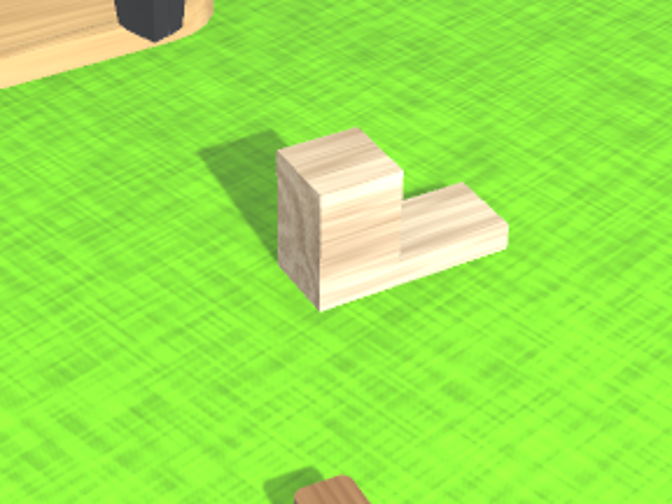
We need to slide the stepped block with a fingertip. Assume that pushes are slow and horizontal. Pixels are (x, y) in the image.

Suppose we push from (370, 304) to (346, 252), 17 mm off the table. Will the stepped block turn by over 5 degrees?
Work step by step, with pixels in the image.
In the image, it goes mostly up.
The center of mass is at (361, 222). Projected to the push's height, it's at (361, 227).
The push's line passes left of the center of mass.
Pushing up, left of the center of mass, turns it clockwise.
Answer: Yes
